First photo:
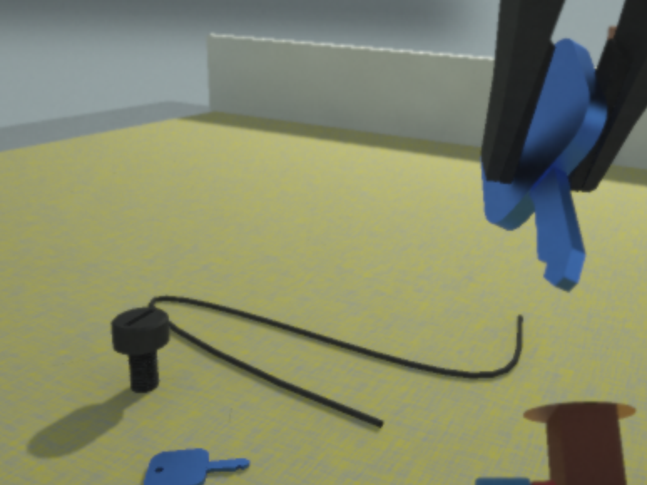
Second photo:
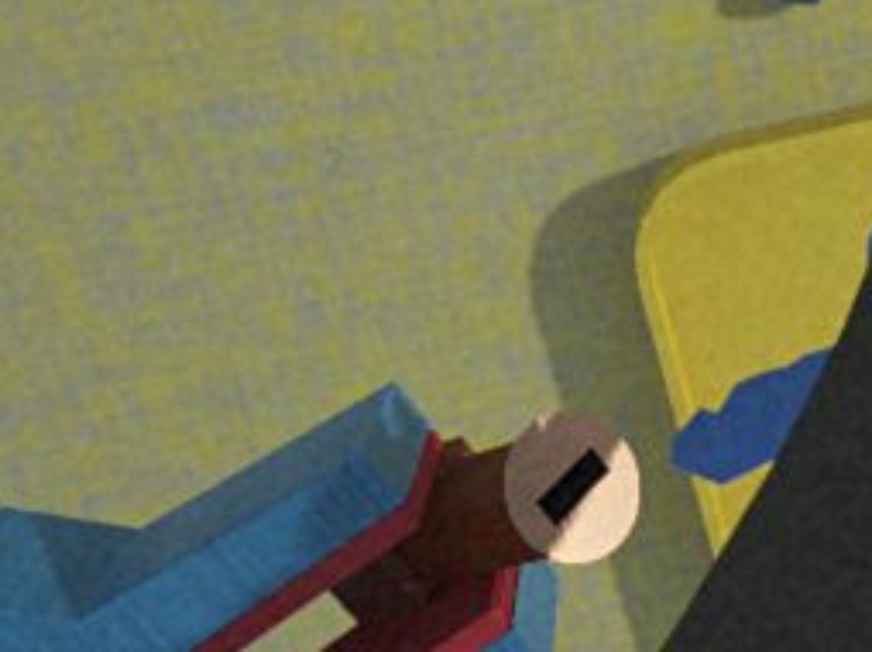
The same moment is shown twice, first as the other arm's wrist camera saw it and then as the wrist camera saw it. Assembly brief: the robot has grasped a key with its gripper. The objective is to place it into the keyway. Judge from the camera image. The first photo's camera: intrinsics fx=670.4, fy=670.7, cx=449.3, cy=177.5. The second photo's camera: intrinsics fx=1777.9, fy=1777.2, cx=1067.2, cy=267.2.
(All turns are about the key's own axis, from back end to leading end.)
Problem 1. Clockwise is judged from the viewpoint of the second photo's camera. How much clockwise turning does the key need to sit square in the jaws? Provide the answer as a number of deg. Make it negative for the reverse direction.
19.3
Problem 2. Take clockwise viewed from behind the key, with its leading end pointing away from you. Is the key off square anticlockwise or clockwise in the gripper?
Anticlockwise
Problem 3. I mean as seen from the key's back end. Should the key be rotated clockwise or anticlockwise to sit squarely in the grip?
Clockwise
